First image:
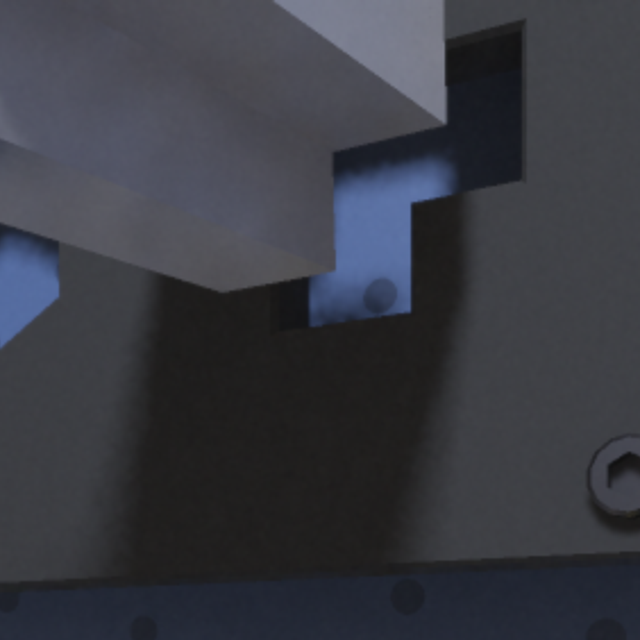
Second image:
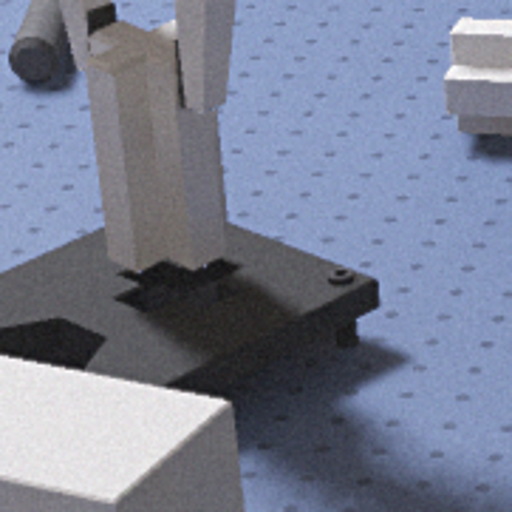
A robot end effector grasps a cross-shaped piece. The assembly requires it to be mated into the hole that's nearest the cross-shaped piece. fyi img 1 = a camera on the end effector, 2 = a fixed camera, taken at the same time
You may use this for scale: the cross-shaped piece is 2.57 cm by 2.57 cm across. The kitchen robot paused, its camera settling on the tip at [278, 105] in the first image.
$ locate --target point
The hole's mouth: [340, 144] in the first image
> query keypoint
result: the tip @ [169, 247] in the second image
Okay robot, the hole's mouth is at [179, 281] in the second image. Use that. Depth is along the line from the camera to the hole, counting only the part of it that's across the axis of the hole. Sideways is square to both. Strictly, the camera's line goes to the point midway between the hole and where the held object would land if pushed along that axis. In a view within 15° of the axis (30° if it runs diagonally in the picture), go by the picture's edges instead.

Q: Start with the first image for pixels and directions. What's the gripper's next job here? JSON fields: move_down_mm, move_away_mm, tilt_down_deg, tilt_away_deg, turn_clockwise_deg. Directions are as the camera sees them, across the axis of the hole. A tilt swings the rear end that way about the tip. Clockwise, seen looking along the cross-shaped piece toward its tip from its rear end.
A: {"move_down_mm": -0.7, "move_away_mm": -1.1, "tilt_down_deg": -5, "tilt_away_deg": 2, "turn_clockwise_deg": 0}
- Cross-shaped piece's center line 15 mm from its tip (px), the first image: [172, 43]
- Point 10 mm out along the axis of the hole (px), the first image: [286, 98]
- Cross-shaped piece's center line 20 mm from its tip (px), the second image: [160, 162]
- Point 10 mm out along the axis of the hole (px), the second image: [174, 238]
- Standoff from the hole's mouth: 8.5 mm
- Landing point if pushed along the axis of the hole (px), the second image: [174, 283]
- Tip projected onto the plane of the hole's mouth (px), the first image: [324, 144]
